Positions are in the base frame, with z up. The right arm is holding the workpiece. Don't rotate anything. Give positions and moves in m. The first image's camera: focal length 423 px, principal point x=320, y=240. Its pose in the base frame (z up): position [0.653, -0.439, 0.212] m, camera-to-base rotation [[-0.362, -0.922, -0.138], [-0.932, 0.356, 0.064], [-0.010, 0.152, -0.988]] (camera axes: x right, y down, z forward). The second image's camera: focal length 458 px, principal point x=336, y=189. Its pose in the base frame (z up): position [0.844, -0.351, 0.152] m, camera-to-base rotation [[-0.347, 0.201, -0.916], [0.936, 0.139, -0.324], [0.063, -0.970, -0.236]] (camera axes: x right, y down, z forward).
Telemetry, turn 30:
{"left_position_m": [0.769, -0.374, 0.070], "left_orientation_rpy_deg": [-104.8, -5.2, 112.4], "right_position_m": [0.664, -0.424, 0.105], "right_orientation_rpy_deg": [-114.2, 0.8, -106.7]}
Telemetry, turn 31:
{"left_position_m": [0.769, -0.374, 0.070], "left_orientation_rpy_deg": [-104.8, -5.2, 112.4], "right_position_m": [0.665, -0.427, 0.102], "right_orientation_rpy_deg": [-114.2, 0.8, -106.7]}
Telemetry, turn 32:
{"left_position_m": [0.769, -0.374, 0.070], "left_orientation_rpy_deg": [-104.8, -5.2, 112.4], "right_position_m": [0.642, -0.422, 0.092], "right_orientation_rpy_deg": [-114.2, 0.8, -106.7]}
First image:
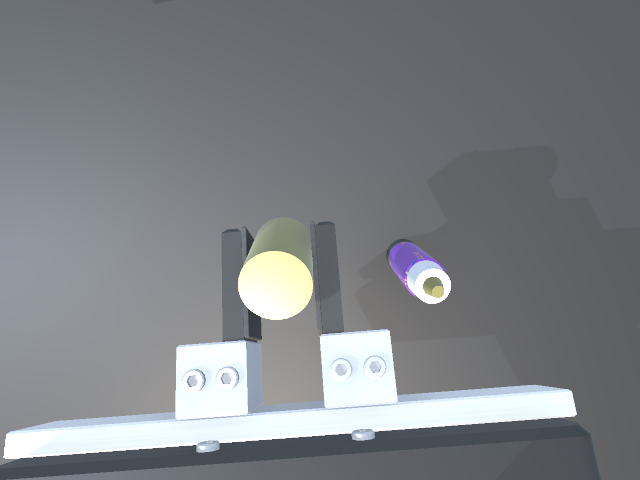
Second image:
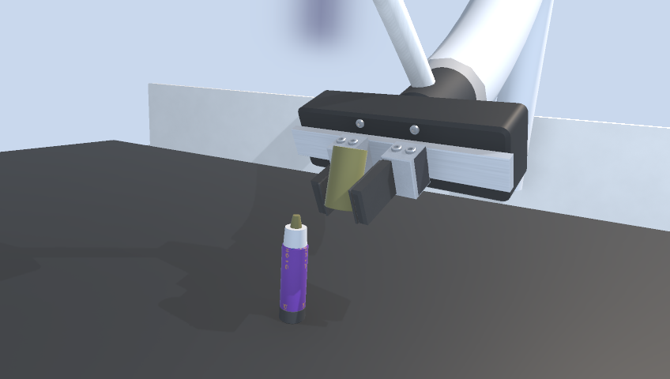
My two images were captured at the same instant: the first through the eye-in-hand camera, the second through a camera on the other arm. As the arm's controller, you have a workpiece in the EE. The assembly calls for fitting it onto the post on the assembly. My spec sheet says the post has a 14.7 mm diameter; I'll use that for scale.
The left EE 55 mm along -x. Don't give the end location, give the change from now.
[-0.055, 0.000, 0.000]
